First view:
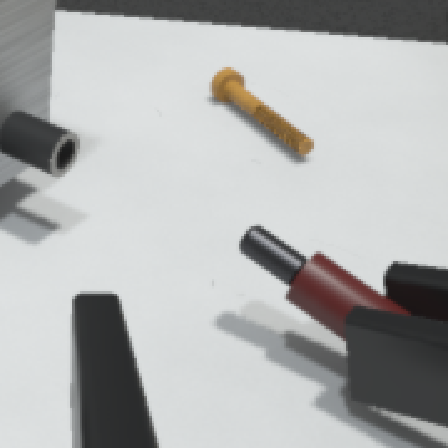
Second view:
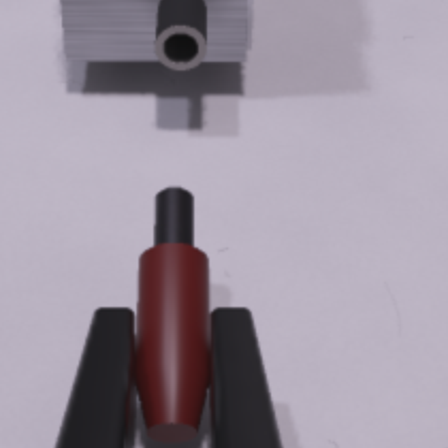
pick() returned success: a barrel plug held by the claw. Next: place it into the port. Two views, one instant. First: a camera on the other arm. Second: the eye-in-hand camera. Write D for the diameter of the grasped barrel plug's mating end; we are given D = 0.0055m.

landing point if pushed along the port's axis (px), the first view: [64, 157]
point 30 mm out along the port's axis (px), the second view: [176, 160]
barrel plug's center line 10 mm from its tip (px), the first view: [296, 271]
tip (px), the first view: [245, 235]
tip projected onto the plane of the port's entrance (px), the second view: [180, 51]
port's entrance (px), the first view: [65, 154]
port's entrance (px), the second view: [180, 48]
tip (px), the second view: [174, 194]
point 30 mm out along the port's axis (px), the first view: [209, 217]
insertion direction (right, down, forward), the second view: [0.01, -0.63, 0.77]
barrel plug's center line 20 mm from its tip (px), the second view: [173, 322]
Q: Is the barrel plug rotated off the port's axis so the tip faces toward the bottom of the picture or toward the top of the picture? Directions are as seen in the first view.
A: up
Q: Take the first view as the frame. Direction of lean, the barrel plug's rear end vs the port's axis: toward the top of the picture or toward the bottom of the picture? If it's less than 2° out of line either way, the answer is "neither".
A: down
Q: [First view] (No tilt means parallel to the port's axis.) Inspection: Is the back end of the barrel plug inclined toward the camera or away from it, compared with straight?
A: The back end is inclined 9.8° away from the camera.
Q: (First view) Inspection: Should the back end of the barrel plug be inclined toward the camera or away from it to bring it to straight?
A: The back end should be inclined 9.8° toward the camera.
